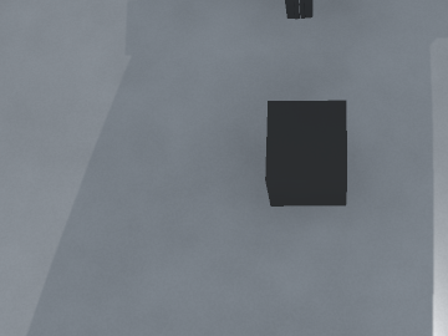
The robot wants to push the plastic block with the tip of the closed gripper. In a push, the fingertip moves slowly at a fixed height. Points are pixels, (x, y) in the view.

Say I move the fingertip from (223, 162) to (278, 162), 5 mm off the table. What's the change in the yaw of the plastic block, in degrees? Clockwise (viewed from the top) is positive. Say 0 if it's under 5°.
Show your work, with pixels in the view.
In the view, it goes mostly right.
The center of mass is at (307, 154). Projected to the push's height, it's at (308, 162).
The push's line passes through the center of mass.
Pushing right, through the center of mass, slides it with almost no turn.
Answer: 0
